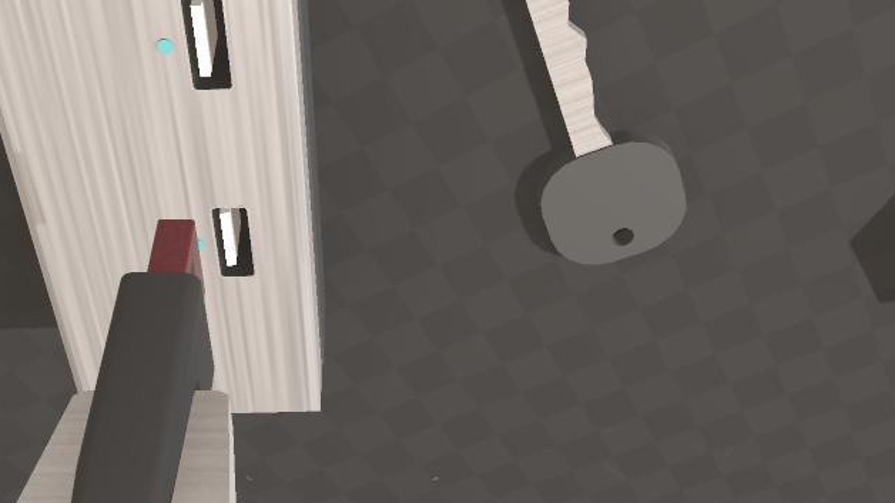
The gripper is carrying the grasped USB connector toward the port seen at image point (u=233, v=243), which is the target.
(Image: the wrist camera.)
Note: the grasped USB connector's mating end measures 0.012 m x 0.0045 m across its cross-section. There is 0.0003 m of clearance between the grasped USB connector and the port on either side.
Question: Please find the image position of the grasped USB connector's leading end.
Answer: (182, 256)

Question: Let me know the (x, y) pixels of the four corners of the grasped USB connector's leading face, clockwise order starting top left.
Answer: (157, 218), (194, 218), (205, 291), (171, 291)

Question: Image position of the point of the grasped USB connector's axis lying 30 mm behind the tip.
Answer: (148, 442)

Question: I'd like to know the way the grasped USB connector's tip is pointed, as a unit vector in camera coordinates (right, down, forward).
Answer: [0.01, -0.74, 0.67]

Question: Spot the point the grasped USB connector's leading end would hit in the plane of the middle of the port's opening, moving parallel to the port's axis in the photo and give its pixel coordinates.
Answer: (198, 161)

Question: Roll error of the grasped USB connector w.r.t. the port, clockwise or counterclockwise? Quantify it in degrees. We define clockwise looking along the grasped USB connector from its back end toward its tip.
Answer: Clockwise, 1°

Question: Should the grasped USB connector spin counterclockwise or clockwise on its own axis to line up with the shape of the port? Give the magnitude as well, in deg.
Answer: Counterclockwise, 1°

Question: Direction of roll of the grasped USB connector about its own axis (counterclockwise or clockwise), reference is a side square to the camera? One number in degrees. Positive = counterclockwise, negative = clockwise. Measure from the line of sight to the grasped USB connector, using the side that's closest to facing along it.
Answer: 15

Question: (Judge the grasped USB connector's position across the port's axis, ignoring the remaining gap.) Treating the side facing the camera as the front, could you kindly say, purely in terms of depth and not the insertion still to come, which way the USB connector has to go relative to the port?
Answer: Toward the back

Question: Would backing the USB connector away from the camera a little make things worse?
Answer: No

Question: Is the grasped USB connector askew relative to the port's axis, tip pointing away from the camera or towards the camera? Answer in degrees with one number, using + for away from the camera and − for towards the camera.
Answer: -3

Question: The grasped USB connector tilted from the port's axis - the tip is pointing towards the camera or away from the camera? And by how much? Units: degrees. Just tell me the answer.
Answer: Towards, 3°

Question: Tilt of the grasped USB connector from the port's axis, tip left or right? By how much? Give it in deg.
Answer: Right, 1°

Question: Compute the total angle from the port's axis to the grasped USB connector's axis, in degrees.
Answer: 3°
